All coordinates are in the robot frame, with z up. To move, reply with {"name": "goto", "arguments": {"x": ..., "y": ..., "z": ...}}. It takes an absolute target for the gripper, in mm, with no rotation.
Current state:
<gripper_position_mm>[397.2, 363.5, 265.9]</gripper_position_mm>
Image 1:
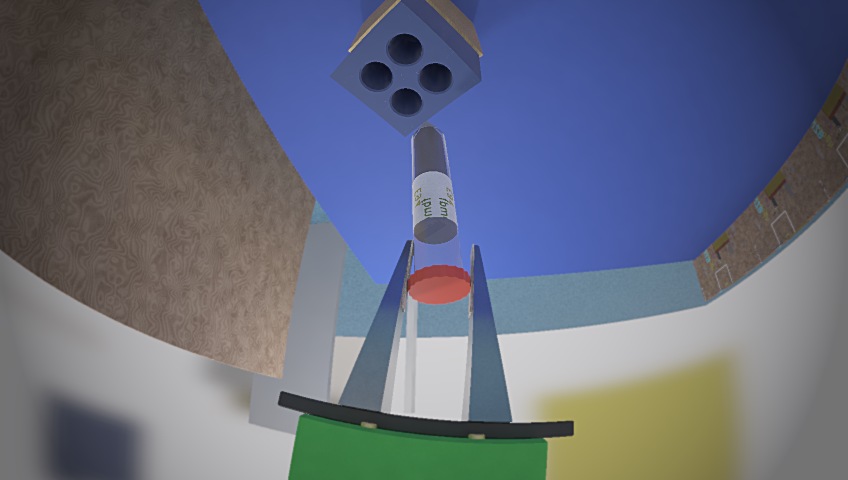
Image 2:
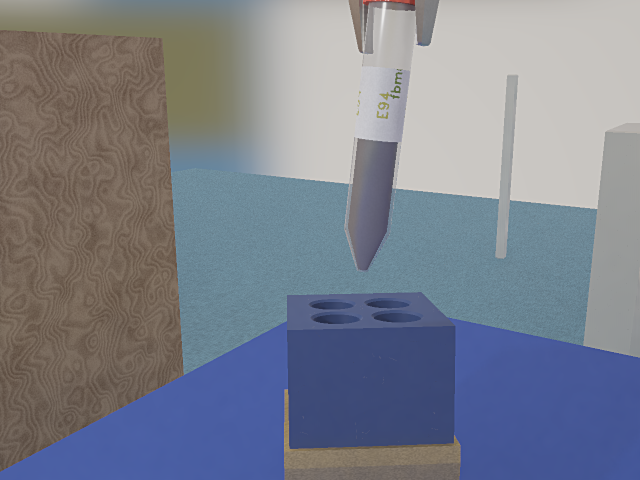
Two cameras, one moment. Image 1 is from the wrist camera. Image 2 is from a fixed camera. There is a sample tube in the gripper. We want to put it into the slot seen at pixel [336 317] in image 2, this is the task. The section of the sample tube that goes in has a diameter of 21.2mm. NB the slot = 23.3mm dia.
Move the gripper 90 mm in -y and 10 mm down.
{"name": "goto", "arguments": {"x": 397.2, "y": 273.5, "z": 255.9}}
